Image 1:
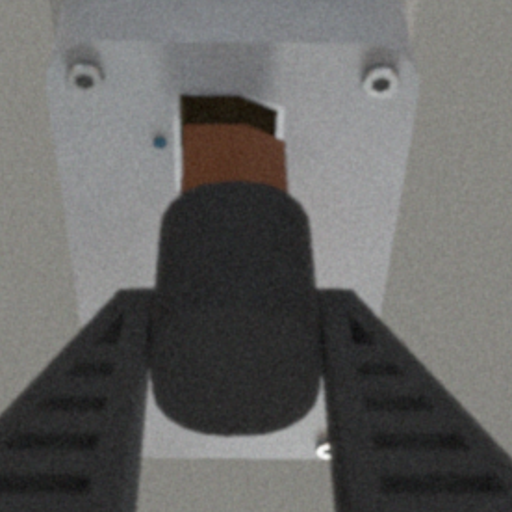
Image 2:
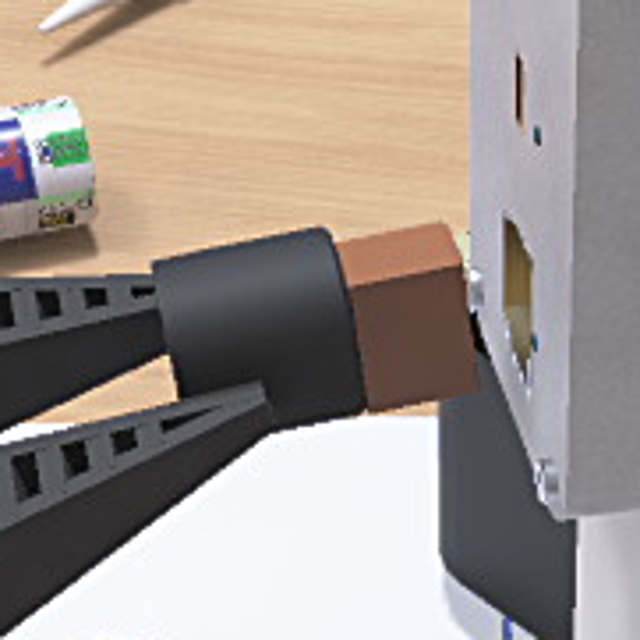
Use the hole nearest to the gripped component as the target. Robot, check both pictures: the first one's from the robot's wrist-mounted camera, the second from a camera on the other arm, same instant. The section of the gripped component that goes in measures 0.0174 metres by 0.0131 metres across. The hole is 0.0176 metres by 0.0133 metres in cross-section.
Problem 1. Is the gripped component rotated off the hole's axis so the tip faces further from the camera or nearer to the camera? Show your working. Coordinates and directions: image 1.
Tip at [234, 175]
30 mm back along its center line: [235, 353]
If it were straight, that would be at [233, 371]
The difference has a component of 16.7 px nearer to the camera
At about 5.26 px/mm, that's 16.7 / 5.26 = 3.2 mm
Its tail end leans asin(3.2 / 30) = 6° that way, so its tip points further from the camera
Final answer: Further

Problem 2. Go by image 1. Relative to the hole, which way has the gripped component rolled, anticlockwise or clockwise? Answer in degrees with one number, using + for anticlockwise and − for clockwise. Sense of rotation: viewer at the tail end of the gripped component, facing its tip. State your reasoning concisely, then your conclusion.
Across its tip, its midline runs from [185, 175] to [283, 175]
Matched to the hole, that would run from [185, 175] to [283, 176]
So it's rolled about 1° anticlockwise
Final answer: 1

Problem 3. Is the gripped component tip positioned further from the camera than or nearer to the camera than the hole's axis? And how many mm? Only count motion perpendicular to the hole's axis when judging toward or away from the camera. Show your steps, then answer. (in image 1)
Image 1: tip at [234, 175], hole at [228, 142]
Image 2: tip at [460, 296], hole at [516, 294]
Let g be the gap along the axis, d the offset away from image 1's camera, and s the offset to the right in image 1
s ≈ 0.9 mm
In image 1 it looks 4.4 mm out along the axis: 0.7 g + 0.72 d = 4.4
In image 2 it looks 6.3 mm out along the axis: 0.98 g - 0.11 d + 0.16 s = 6.3
Solving: g = 6.3 mm, d = 0.0 mm
Final answer: 0.0 mm
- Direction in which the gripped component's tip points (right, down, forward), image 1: [0.00, -0.56, 0.83]
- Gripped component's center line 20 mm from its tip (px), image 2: [285, 332]
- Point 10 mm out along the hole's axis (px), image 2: [429, 305]
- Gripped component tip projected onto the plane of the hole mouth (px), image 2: [515, 289]
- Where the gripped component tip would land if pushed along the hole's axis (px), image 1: [235, 142]

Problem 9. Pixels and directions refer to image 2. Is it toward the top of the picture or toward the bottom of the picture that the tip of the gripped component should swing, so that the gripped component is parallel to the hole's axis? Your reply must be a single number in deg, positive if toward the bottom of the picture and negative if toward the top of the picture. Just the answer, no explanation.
5
